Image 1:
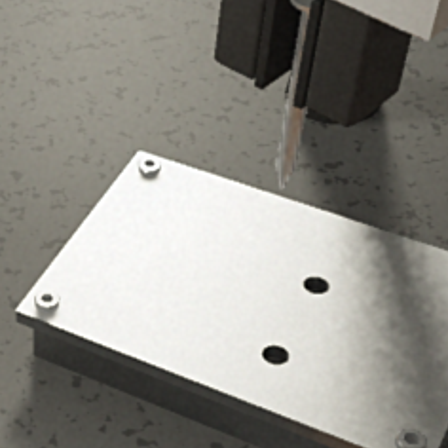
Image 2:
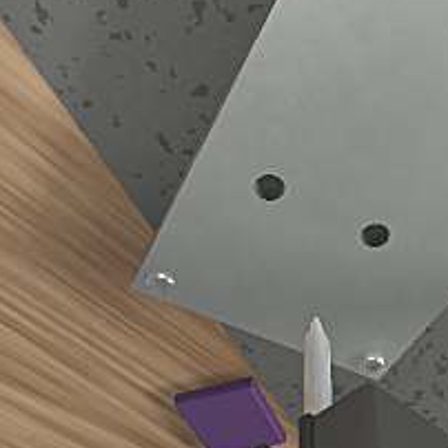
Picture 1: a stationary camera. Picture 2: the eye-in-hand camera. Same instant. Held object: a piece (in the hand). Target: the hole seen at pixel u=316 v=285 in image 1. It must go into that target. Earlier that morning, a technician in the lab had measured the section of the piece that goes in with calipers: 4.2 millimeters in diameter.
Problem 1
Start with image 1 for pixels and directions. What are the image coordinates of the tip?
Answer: [281, 188]
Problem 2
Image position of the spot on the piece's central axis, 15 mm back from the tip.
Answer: [291, 133]
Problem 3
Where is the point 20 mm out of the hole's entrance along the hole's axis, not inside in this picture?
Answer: [329, 224]
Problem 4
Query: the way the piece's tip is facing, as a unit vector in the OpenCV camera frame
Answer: [0.07, 0.70, 0.71]
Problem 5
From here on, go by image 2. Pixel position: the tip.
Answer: [315, 318]
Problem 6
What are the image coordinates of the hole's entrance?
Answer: [375, 235]
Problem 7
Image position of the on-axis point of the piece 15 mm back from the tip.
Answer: [317, 384]
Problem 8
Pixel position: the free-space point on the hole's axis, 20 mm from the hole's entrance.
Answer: [382, 295]
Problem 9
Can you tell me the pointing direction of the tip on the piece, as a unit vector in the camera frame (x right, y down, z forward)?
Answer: [0.00, -0.73, 0.68]
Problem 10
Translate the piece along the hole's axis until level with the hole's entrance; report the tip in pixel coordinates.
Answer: [311, 174]
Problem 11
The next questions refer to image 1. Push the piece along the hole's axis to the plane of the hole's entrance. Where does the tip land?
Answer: [257, 327]
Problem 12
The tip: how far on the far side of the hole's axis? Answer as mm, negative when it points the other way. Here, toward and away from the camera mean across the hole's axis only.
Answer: -17.8
